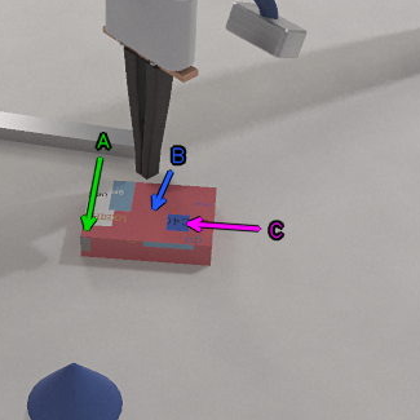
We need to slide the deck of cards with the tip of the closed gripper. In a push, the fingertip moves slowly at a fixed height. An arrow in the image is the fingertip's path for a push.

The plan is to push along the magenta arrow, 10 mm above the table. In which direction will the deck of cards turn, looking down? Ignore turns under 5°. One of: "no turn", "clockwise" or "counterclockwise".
no turn
